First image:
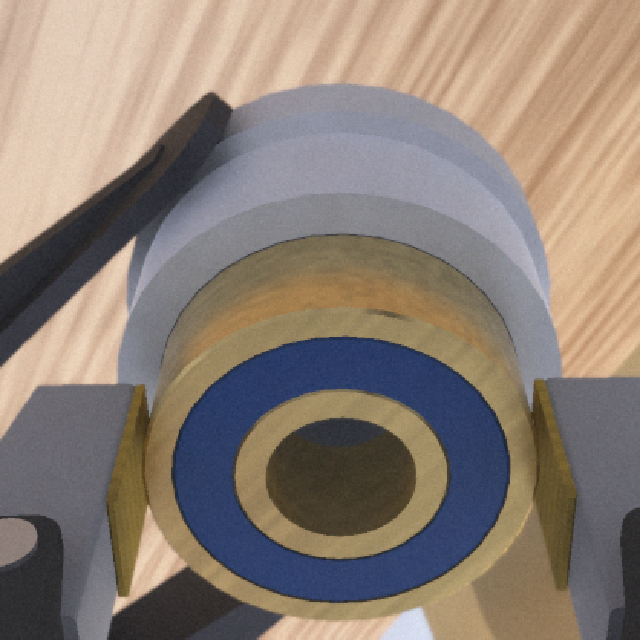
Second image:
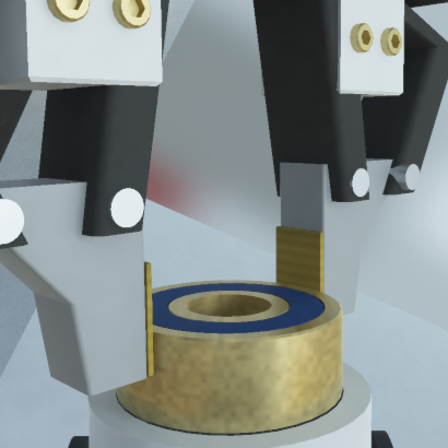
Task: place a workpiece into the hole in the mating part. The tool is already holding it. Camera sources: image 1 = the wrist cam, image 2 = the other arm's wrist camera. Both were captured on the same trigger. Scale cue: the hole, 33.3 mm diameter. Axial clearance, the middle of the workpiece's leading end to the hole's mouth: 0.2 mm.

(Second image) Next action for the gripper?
It's lined up and straight, so push it straight in.
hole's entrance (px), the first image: (339, 392)
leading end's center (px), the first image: (339, 392)
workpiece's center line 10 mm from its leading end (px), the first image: (341, 463)
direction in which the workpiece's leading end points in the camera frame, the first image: [-0.01, -0.44, 0.90]
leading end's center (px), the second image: (229, 383)
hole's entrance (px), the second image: (229, 385)
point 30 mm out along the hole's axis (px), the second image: (227, 183)
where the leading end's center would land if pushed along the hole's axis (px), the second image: (229, 385)
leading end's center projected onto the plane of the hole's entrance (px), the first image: (339, 391)
